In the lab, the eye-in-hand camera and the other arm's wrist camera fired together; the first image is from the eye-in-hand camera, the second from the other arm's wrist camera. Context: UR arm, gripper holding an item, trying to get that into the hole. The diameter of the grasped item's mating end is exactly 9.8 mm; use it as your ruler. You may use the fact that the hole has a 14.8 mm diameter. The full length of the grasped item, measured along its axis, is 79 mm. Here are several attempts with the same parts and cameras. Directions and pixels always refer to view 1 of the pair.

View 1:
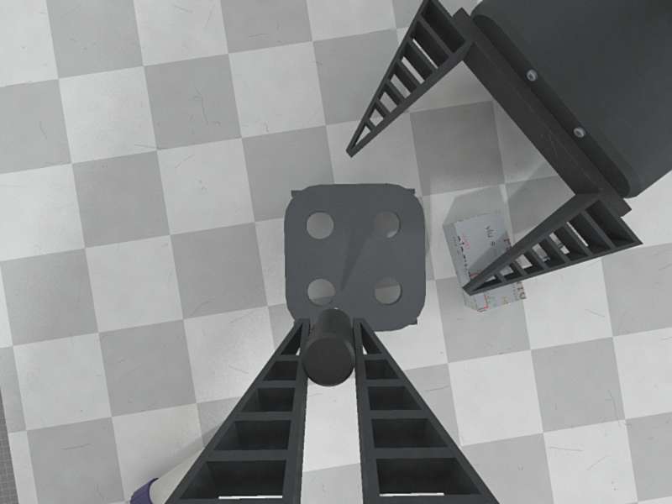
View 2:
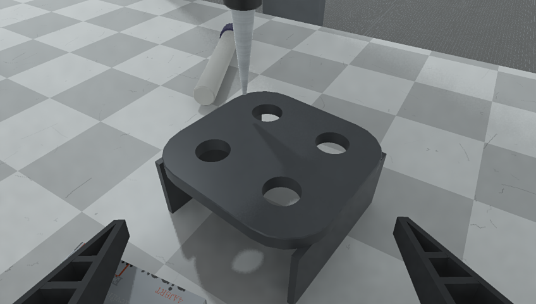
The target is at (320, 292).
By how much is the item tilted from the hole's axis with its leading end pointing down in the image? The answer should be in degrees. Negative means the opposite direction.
0
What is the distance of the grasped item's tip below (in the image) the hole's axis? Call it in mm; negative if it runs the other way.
7.1
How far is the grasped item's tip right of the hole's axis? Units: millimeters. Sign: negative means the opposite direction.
7.7
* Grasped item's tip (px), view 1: (335, 309)

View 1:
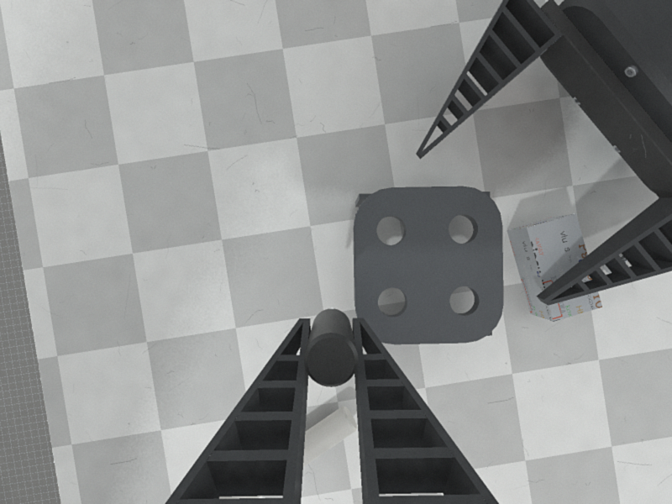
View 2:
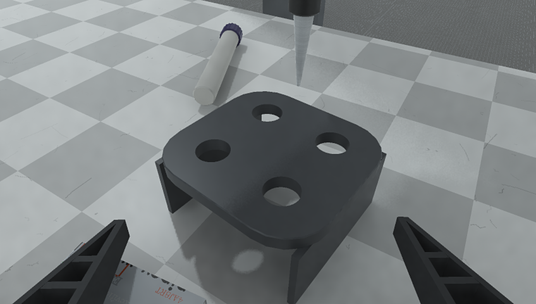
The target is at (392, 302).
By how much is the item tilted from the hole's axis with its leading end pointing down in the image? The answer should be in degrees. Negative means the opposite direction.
0
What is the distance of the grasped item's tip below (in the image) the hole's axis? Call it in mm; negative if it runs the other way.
3.5
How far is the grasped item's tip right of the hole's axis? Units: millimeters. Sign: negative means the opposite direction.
-30.3
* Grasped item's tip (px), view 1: (331, 309)

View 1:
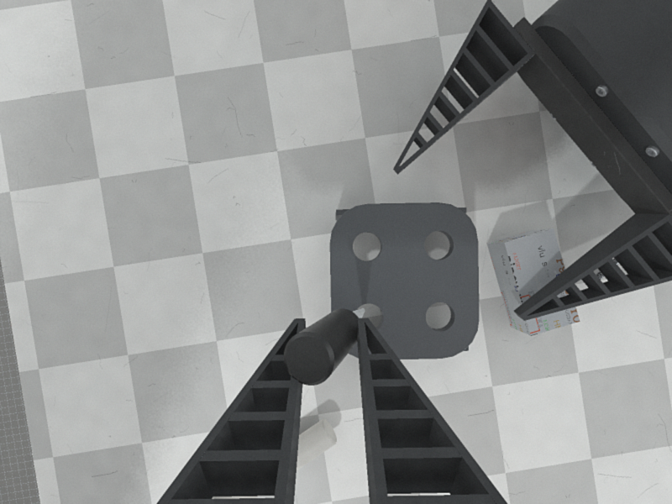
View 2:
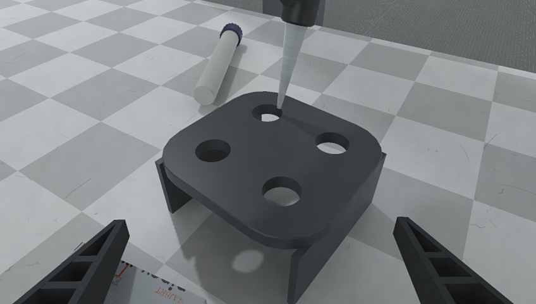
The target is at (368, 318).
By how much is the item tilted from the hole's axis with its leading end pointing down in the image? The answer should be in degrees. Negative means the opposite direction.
0
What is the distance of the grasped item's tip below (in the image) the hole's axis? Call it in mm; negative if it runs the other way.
-4.5
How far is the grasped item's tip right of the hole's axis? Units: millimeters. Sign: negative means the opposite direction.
-3.1
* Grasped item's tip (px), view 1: (363, 310)

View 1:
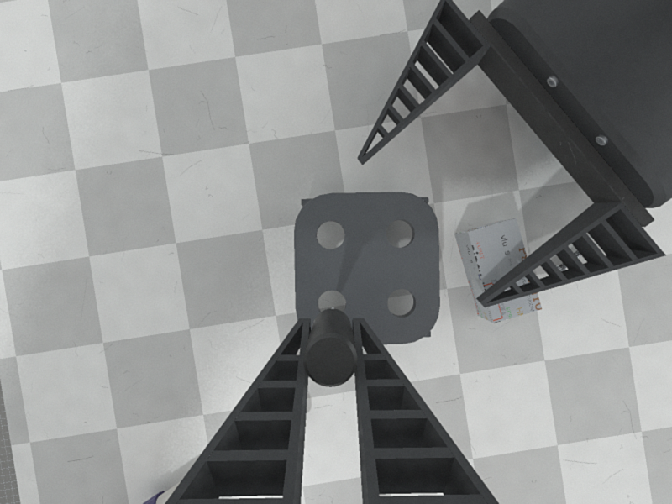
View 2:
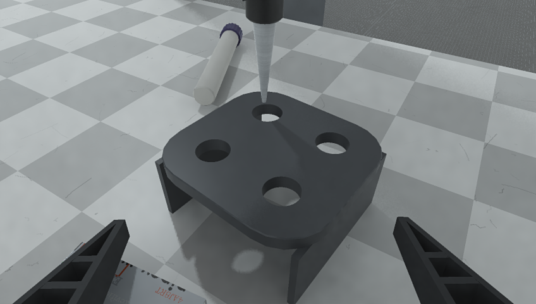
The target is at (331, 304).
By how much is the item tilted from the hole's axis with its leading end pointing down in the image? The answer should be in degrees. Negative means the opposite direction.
0
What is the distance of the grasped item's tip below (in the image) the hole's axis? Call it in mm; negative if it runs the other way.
1.6
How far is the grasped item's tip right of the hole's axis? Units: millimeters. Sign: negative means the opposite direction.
0.5
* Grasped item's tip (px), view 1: (332, 309)

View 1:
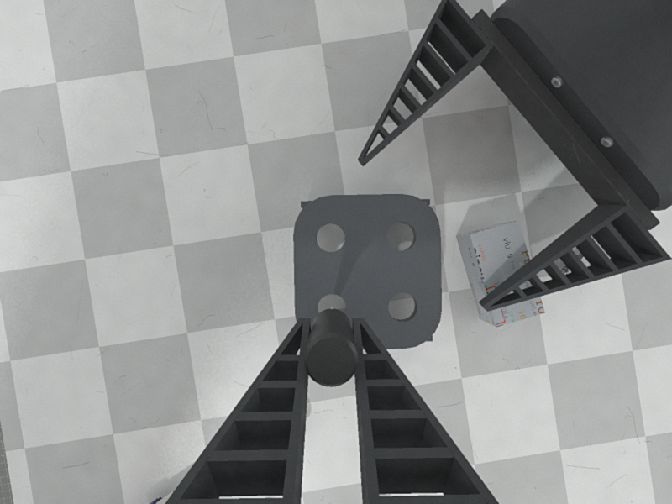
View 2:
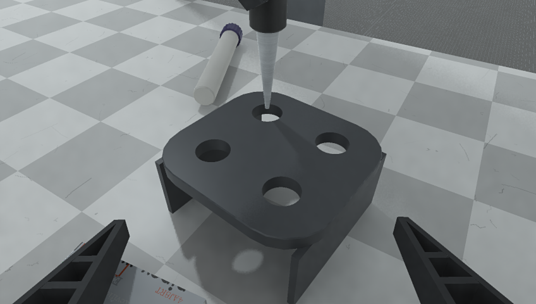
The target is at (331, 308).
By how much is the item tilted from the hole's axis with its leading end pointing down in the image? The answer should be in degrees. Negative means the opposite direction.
0
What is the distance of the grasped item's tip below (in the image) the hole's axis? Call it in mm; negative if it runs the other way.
0.0
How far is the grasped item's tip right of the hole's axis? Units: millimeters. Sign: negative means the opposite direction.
0.0
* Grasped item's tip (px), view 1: (331, 309)

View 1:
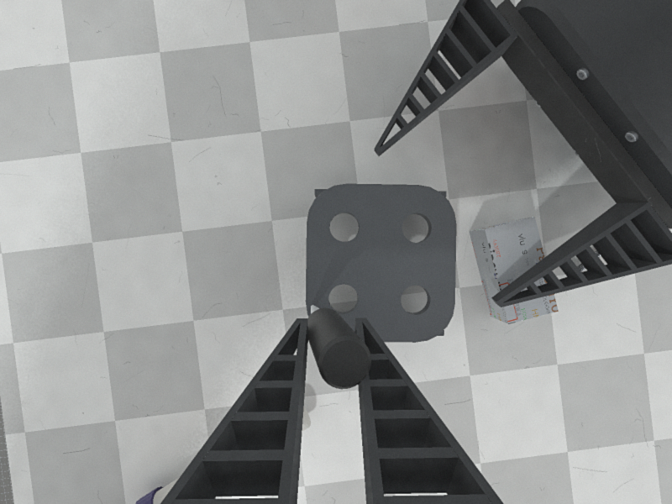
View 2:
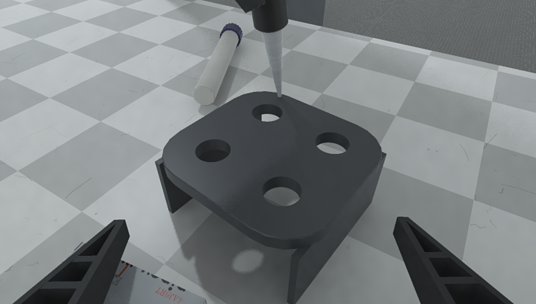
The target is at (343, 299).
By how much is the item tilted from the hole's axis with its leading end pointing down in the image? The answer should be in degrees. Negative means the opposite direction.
-2
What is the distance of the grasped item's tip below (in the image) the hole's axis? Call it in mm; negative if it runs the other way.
3.8
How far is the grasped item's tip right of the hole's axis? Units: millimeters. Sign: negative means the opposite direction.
-15.2
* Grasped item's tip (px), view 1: (312, 307)
